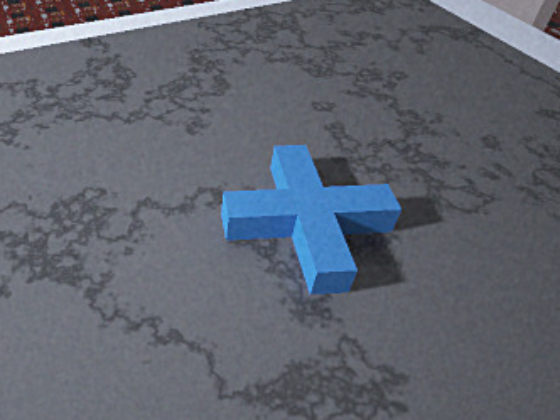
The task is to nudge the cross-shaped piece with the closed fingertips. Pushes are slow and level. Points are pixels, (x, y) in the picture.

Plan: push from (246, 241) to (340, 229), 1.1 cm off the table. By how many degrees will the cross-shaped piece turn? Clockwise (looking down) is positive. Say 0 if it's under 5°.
-27

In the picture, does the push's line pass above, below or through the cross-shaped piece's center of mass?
Below it

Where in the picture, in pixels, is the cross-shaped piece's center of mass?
(307, 211)

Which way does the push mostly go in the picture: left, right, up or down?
right
